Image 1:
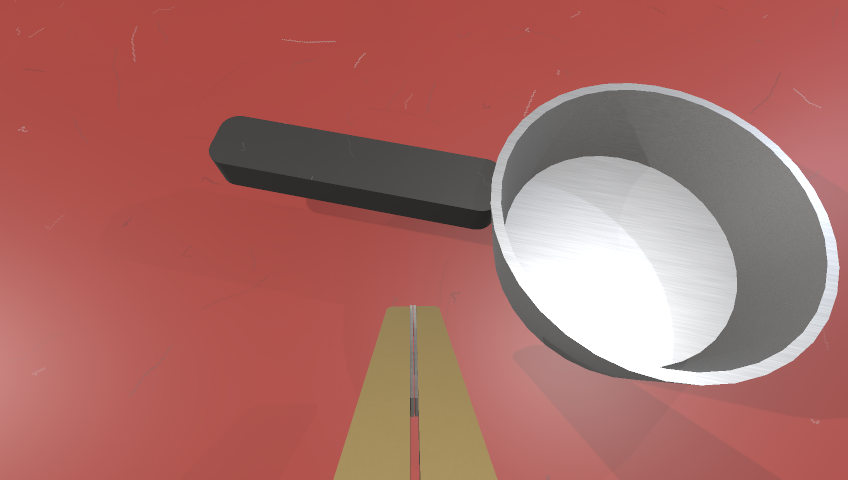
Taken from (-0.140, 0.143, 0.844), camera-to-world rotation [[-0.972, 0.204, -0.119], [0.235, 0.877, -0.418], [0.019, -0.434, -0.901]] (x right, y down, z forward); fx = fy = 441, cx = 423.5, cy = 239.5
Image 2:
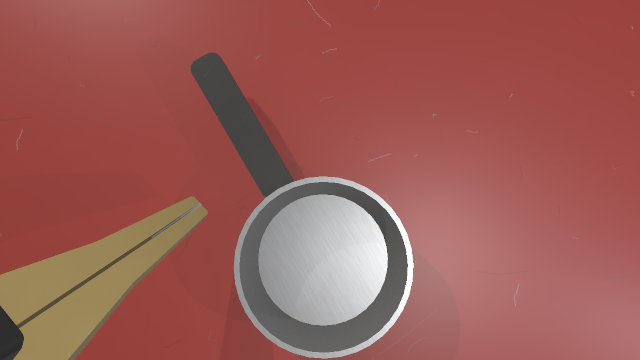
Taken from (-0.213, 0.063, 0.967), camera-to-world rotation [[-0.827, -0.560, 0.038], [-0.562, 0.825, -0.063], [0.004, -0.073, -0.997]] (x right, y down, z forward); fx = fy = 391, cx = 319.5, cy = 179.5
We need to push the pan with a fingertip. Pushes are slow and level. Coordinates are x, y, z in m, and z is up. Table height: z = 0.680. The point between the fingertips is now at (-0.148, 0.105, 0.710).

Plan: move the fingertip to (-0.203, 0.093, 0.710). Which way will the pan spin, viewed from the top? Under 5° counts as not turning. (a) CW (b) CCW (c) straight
c

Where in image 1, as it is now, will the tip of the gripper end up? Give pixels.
(561, 243)

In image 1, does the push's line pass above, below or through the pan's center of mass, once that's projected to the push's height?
Through it

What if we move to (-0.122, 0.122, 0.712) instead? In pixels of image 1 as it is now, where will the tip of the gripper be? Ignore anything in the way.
(337, 387)

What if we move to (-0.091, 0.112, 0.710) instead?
(224, 380)

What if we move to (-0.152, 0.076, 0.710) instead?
(403, 229)
